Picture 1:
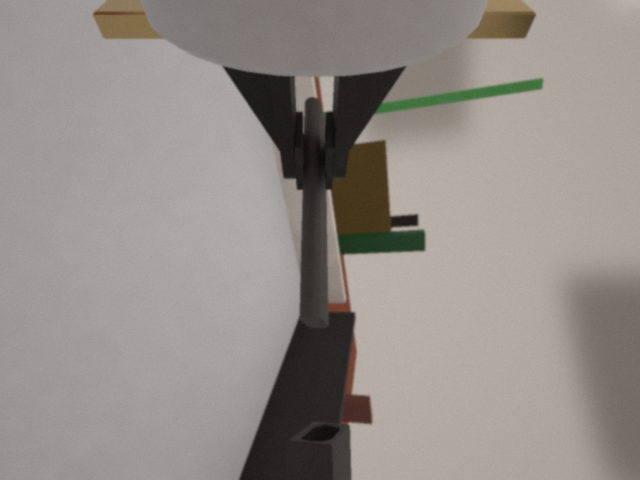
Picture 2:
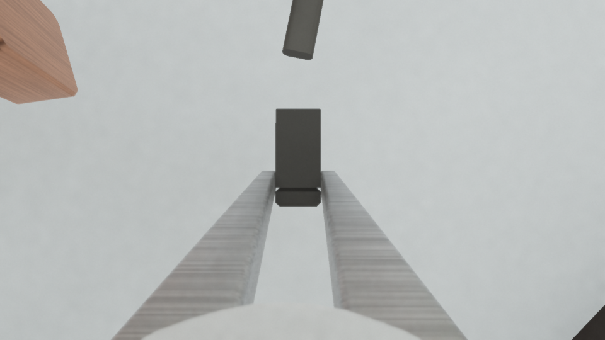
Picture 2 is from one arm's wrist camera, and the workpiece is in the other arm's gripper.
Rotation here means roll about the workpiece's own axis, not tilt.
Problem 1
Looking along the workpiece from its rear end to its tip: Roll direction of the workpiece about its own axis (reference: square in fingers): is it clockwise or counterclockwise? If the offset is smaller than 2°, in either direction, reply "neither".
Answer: Clockwise

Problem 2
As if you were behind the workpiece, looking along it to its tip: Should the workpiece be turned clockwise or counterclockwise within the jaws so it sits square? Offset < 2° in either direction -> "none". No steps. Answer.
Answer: Counterclockwise

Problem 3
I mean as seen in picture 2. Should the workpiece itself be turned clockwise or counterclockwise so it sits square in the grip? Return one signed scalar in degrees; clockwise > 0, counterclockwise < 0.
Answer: 15
